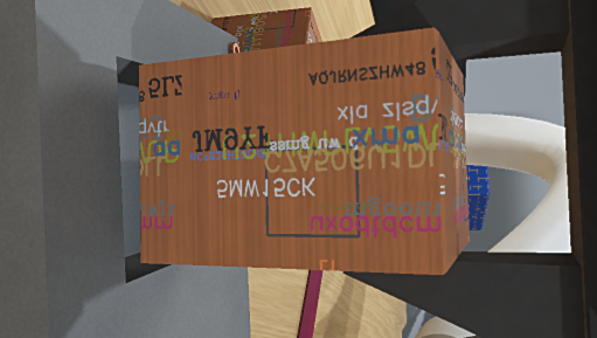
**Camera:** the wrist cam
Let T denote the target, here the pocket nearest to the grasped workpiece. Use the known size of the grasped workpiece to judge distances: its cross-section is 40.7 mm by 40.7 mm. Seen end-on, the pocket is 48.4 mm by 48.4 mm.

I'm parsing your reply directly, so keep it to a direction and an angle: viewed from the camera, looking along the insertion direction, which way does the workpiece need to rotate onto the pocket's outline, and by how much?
counterclockwise 2.7°
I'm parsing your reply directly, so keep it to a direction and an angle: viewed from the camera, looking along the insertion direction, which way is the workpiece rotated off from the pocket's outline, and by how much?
clockwise 2.7°
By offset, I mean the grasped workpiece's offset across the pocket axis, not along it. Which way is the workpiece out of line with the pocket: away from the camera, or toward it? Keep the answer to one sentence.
It is out of line toward the camera.
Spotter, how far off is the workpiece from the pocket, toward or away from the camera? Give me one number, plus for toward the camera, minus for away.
+6.2 mm
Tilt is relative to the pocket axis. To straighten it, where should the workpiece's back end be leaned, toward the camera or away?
It should be leaned away from the camera.
